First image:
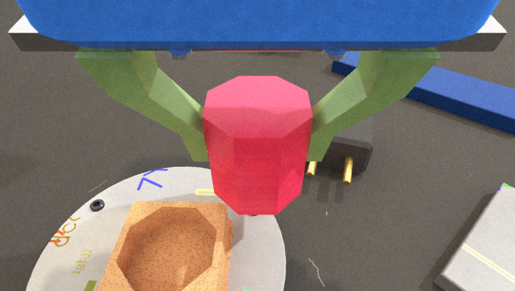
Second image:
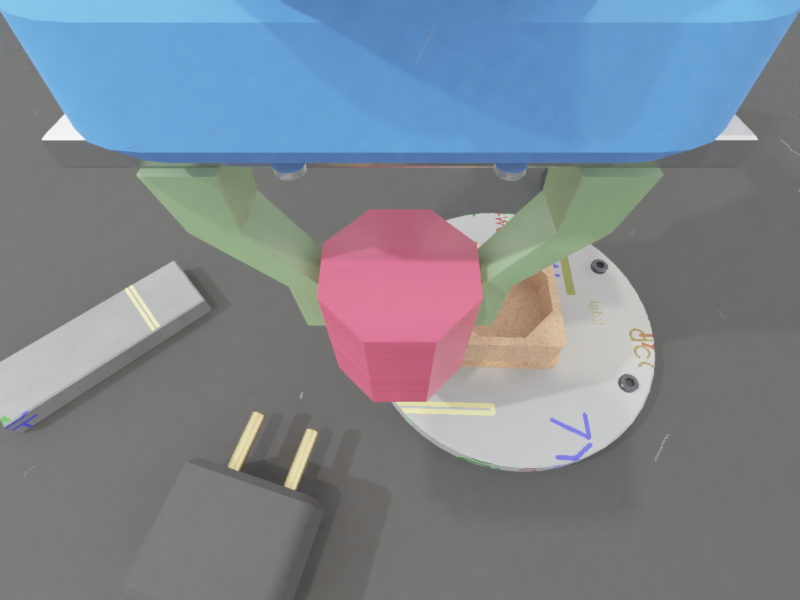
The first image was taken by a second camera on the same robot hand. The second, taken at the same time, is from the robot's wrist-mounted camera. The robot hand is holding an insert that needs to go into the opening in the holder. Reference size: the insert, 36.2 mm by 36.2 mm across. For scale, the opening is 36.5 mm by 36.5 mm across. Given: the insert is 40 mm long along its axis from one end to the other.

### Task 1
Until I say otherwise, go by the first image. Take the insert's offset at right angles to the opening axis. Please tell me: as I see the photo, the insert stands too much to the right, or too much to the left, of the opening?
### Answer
Too much to the right
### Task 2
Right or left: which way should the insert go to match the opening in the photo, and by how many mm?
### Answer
Left, 40 mm
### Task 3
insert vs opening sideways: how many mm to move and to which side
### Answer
40 mm, left
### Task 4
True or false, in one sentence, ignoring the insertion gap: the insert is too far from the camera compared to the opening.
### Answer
True, it is too far from the camera.
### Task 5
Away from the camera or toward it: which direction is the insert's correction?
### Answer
Toward the camera.
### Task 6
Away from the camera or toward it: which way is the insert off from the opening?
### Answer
away
